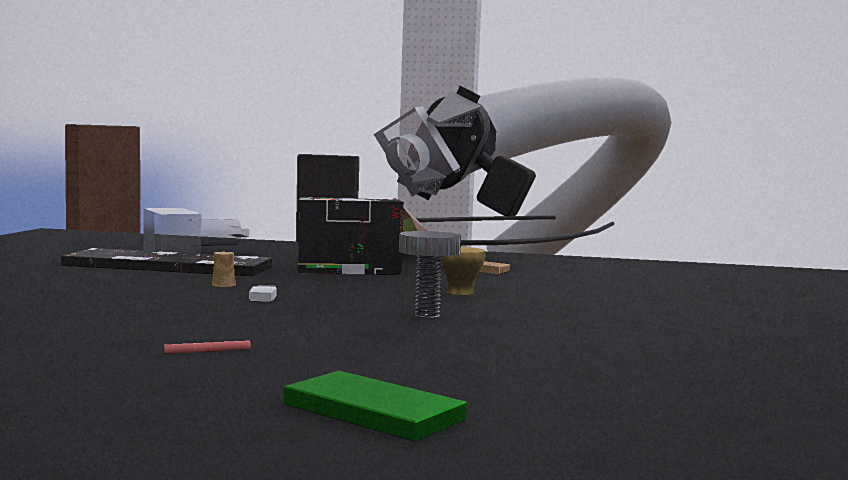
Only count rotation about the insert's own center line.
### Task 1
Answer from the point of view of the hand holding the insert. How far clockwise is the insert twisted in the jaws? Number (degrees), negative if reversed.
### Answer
-31
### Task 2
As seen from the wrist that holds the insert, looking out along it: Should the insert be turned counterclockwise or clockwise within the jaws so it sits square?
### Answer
clockwise
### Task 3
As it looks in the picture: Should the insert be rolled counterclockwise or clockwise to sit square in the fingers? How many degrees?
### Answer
counterclockwise, 31°
